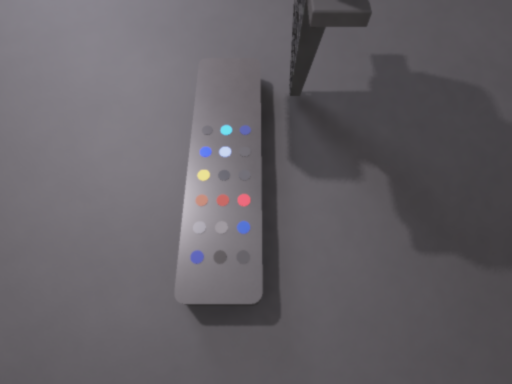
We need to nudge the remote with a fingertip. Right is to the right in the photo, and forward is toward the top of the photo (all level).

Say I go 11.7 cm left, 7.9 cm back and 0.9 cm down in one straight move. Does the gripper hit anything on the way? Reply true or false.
true
